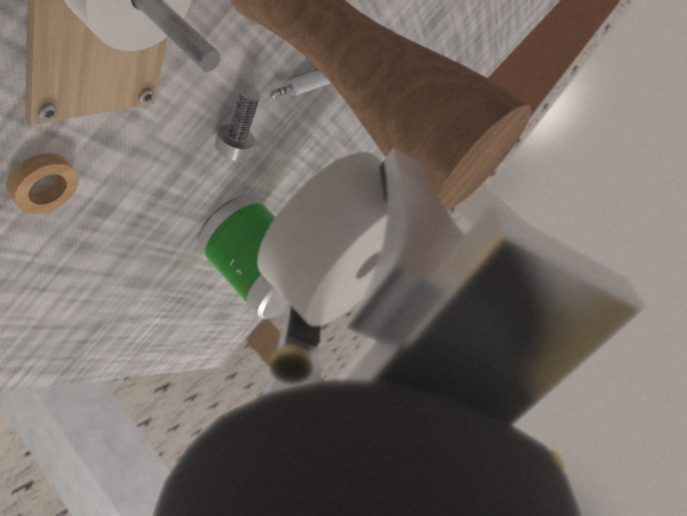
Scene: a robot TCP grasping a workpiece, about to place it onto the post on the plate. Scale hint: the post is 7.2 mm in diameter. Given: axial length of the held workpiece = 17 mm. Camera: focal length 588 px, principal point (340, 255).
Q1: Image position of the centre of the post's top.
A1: (210, 61)

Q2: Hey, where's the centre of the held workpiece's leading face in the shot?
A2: (320, 217)

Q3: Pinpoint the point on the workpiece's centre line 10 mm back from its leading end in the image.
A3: (350, 245)

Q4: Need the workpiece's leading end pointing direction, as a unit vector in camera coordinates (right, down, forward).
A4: [-0.68, -0.66, 0.32]

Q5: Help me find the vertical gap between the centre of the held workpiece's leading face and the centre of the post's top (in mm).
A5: 66

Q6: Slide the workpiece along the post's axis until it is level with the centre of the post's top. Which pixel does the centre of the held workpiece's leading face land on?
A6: (157, 53)

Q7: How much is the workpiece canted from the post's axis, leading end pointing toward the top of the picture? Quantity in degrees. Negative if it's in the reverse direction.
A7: -1

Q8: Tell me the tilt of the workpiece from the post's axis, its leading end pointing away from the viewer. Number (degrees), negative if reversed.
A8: 1

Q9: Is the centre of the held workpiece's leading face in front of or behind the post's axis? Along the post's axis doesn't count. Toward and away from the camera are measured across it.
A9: In front

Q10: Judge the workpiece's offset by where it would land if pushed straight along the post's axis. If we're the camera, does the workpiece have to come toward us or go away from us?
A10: away from us
